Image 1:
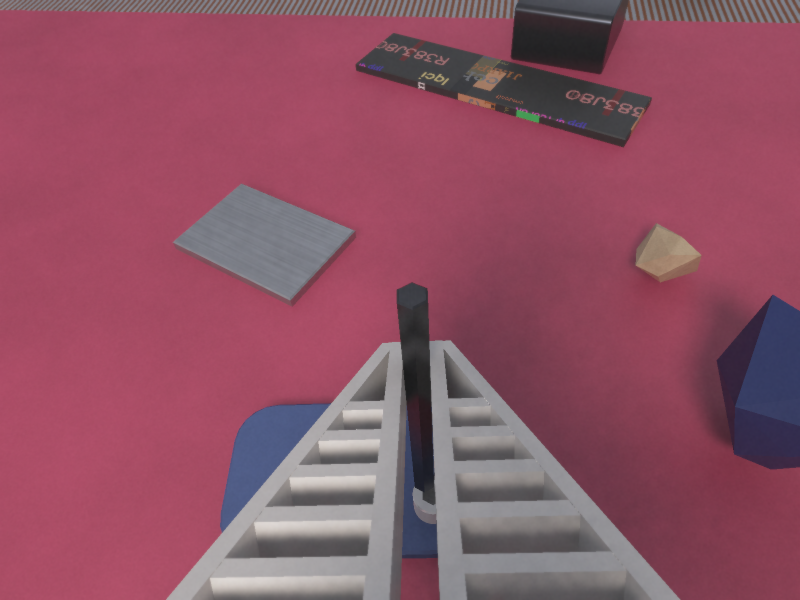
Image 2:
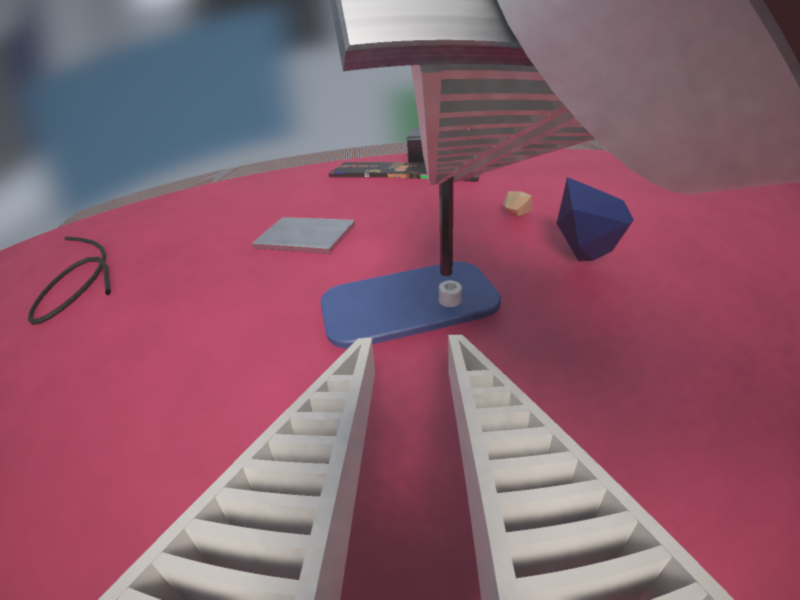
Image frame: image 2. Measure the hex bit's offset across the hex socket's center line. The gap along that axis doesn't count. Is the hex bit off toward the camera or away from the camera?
toward the camera
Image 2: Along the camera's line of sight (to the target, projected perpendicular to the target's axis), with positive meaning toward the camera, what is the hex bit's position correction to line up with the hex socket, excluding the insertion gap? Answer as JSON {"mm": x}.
{"mm": -0.6}
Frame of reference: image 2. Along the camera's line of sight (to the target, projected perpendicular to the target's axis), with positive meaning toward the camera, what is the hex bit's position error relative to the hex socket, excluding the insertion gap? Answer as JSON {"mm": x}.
{"mm": 0.6}
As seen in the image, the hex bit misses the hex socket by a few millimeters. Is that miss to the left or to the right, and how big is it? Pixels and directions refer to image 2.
To the left, 2.0 mm
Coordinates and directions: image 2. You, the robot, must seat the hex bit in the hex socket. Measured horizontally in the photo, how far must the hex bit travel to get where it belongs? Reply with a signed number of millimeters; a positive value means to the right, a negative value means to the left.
+2.0 mm
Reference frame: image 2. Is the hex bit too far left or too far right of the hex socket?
left
